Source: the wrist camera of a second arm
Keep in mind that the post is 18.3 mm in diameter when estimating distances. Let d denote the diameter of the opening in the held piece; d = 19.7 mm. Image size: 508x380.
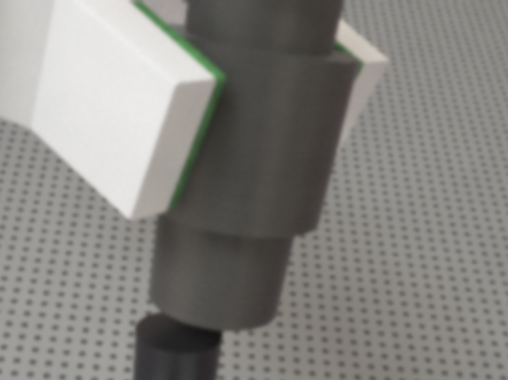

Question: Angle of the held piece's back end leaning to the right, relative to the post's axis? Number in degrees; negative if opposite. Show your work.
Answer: Leading end at (212, 302)
50 mm back along its center line: (261, 24)
If it were straight, that would be at (247, 24)
The difference has a component of 13.7 px to the right
At about 6.03 px/mm, that's 13.7 / 6.03 = 2.3 mm
Its back end leans asin(2.3 / 50) = 3° that way, so its leading end points to the left
Answer: 3

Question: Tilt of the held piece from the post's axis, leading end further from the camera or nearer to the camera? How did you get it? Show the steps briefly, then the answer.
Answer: If it were straight, the held piece would be seen about 65° from end-on
It's seen about 67° from end-on
Its back end leans 67 - 65 = 2° further from the camera, so its leading end points nearer to the camera
Answer: Nearer

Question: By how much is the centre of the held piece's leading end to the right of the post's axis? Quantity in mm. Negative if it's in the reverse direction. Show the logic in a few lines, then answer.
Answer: Leading end at (212, 302), post at (179, 331)
Gap along the axis ≈ 5.4 mm
Pushed straight on, it lands at (209, 325)
Its miss has a component of 29.7 px to the right
Scale that way ≈ 4.77 px/mm
Offset = 29.7 / 4.77 = 6.2 mm
Answer: 6.2

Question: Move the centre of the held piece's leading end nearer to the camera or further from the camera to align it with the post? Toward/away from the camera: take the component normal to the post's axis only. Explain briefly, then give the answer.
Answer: Leading end at (212, 302), post at (179, 331)
Gap along the axis ≈ 5.4 mm
Pushed straight on, it lands at (209, 325)
Its miss has a component of 9.3 px further from the camera
Scale that way ≈ 2.23 px/mm
Offset = 9.3 / 2.23 = 4.2 mm
Answer: Nearer
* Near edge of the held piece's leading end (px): (210, 330)
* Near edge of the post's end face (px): (176, 352)
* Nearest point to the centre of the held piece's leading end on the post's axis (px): (181, 307)
